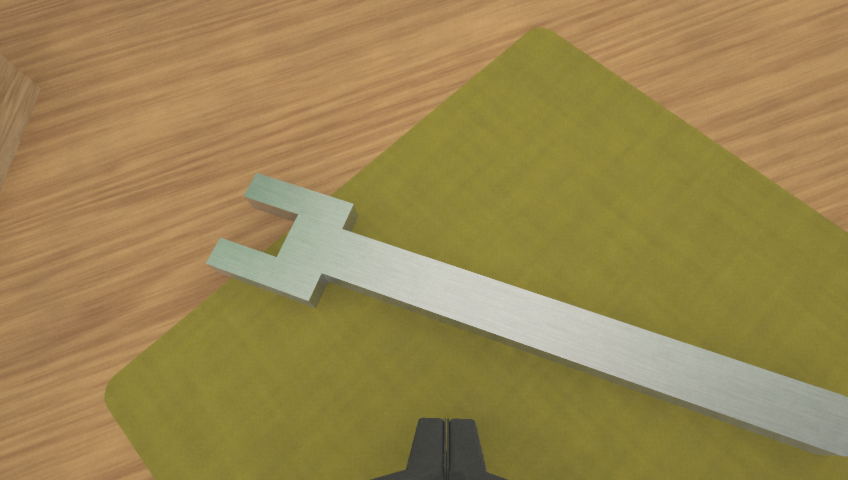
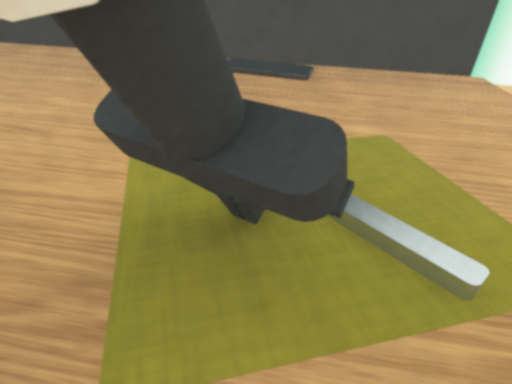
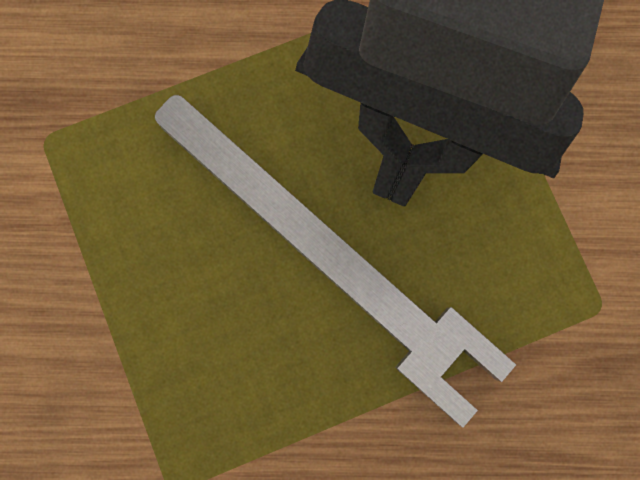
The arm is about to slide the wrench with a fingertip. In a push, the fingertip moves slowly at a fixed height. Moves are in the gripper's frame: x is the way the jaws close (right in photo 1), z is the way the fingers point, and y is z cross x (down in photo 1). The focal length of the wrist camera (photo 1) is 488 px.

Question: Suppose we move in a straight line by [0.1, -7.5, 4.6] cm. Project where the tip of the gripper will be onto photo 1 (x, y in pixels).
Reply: [450, 208]

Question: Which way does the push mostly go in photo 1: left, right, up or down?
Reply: up

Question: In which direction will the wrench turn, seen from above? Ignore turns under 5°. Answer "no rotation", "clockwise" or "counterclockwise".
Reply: clockwise
